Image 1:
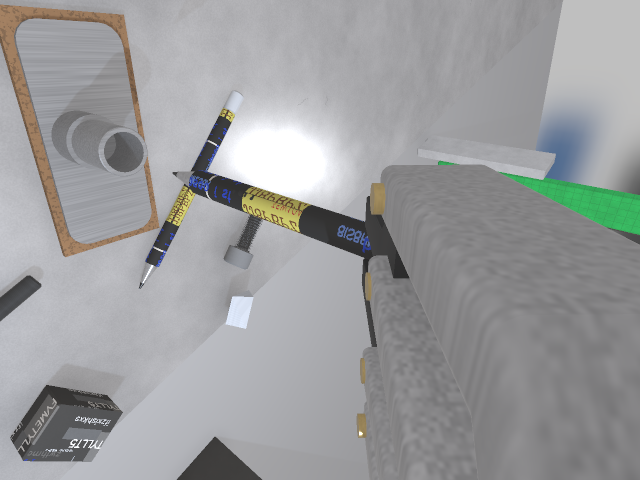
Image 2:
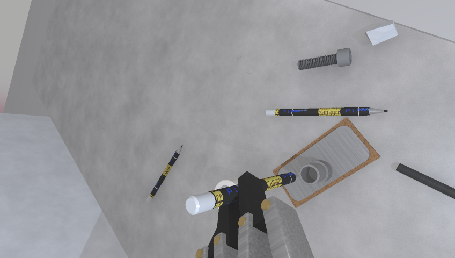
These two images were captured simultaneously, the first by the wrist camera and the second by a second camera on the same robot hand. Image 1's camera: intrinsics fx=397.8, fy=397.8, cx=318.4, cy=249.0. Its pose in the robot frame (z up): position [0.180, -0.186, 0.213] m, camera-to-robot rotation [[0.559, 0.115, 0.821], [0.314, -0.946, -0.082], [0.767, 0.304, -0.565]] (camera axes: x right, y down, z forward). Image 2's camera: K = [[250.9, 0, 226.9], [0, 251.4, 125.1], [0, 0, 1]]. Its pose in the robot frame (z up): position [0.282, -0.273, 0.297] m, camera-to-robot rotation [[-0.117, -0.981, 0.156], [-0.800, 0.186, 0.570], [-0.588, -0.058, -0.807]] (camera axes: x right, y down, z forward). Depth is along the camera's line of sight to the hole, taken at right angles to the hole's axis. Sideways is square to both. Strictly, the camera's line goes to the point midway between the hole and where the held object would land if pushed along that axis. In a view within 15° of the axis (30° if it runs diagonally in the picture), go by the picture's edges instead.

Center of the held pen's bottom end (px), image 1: x=173, y=173
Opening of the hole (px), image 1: x=124, y=152
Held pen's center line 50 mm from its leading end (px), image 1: x=267, y=205
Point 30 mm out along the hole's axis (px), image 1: x=164, y=165
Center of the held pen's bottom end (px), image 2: x=298, y=175
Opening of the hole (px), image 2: x=308, y=174
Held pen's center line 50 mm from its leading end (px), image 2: x=272, y=182
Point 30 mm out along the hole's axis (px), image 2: x=297, y=178
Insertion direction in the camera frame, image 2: [0.59, 0.06, 0.81]
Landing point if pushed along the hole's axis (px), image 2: x=309, y=171
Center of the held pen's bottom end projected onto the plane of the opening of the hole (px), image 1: x=129, y=157
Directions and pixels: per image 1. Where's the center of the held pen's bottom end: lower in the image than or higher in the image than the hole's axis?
Lower
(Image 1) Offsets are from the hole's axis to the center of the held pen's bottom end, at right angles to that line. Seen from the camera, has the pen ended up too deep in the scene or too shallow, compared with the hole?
Too deep
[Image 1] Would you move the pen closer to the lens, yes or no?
Yes
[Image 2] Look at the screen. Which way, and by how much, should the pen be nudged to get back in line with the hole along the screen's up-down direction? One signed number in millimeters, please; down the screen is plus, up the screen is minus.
+2.3 mm
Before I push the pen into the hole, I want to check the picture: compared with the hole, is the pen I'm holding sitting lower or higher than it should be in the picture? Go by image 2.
higher
